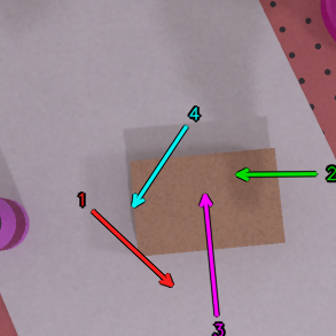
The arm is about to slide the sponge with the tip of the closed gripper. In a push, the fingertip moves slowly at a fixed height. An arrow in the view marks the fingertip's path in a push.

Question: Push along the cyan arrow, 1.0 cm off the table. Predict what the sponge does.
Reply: It slides, and turns counterclockwise by about 35° (seen from above).
